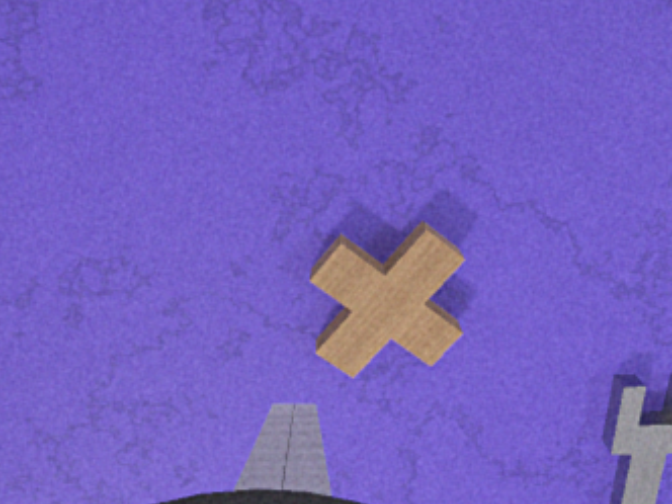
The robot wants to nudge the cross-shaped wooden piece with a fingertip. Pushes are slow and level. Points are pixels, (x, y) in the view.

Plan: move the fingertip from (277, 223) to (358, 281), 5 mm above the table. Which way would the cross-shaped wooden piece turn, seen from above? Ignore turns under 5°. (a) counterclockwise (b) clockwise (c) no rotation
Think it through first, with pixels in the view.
In the view, it goes mostly right.
The center of mass is at (386, 301).
The push's line passes through the center of mass.
Pushing right, through the center of mass, slides it with almost no turn.
Answer: c
